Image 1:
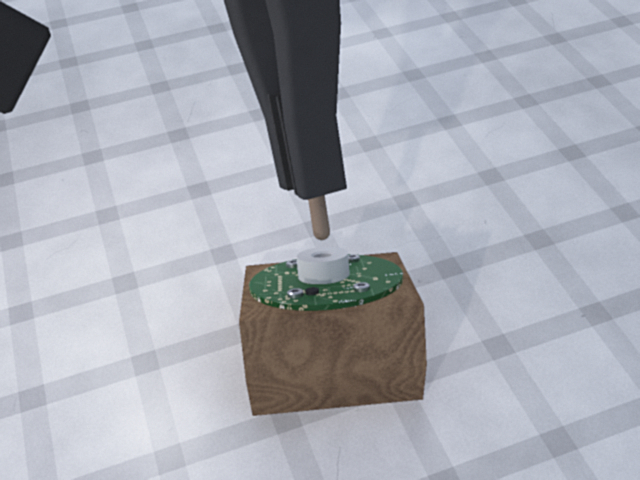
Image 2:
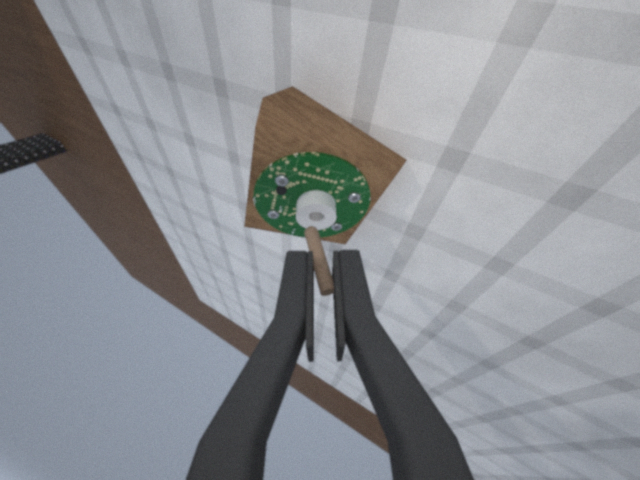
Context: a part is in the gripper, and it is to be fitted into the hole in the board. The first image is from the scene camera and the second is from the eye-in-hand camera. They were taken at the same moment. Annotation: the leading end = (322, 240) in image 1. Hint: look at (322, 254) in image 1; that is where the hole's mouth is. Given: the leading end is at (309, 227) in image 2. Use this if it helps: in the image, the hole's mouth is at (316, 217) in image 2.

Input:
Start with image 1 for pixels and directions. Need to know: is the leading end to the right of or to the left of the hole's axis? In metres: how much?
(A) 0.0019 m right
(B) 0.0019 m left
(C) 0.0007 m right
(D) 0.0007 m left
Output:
C
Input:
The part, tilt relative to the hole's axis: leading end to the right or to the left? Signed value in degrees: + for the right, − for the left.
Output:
4.0
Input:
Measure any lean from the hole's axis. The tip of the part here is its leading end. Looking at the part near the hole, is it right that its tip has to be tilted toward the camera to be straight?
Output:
No
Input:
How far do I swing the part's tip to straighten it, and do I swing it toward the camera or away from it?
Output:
12.7°, away from the camera
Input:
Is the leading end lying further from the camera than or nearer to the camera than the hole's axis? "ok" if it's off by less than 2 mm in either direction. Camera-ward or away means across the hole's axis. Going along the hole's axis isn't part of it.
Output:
Nearer
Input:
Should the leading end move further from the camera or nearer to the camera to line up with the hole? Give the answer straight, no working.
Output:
Further
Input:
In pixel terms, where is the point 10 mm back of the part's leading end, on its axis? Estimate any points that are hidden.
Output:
(318, 212)
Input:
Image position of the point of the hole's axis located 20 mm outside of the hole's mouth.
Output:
(317, 201)
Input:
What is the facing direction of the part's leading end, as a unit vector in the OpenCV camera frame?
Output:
[0.15, 0.99, 0.05]
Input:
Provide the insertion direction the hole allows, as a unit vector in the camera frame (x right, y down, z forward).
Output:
[0.08, 0.96, 0.27]
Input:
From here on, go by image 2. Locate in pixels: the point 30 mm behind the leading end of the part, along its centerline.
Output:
(326, 287)
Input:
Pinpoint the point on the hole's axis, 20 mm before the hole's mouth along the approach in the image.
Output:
(316, 253)
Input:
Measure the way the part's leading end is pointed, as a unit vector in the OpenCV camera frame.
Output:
[-0.24, -0.80, 0.55]
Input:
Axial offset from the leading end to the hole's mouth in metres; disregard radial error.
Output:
0.0061 m
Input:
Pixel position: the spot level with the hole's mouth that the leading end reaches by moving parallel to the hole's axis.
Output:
(310, 217)
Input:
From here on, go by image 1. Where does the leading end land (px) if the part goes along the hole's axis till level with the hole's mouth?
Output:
(324, 256)
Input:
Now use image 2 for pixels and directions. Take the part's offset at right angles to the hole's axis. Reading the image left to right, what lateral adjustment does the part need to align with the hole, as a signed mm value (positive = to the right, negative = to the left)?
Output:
+2.9 mm
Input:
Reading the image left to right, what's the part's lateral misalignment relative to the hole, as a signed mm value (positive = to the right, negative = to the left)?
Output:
-2.9 mm
